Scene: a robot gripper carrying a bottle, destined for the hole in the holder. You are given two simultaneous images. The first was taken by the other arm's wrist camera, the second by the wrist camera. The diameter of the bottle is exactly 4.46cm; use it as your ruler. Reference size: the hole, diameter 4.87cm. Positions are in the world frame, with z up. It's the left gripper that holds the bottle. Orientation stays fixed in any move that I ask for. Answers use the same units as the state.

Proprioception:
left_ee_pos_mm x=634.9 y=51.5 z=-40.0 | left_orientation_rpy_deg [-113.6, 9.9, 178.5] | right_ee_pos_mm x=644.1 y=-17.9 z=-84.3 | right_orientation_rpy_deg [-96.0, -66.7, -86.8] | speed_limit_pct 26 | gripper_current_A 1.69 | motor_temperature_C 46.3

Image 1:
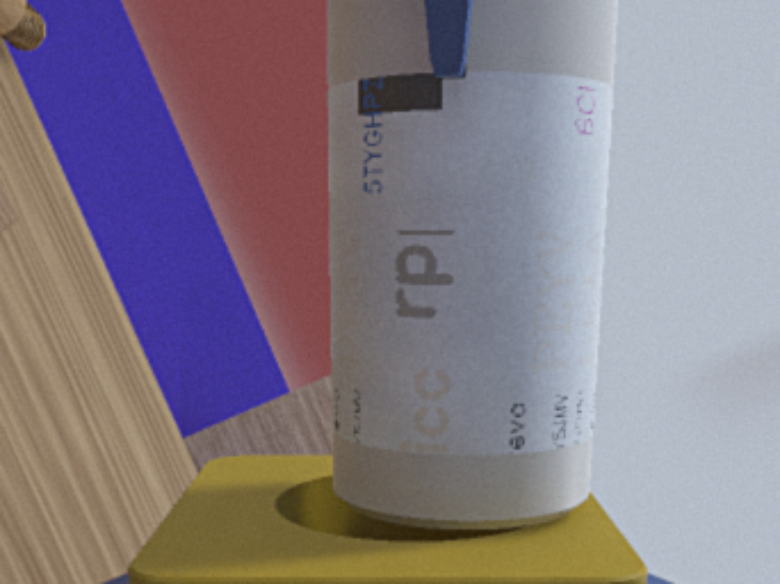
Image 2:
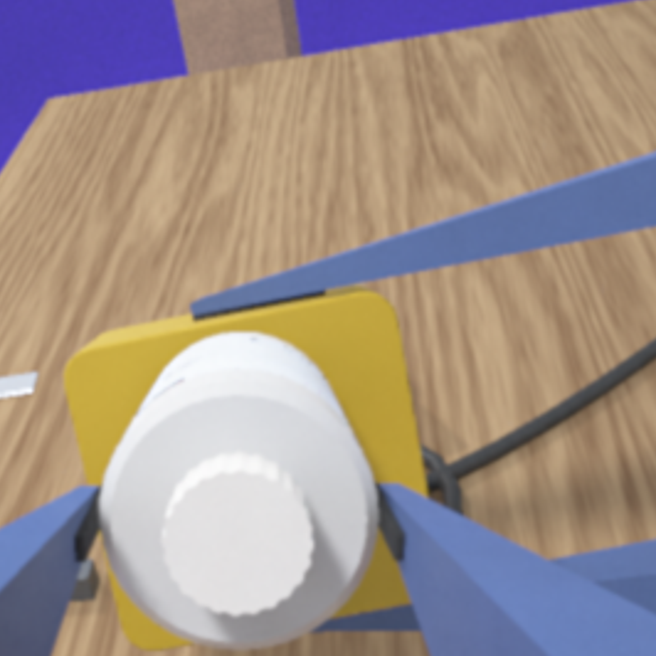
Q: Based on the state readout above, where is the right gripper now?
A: x=644.1 y=-17.9 z=-84.3
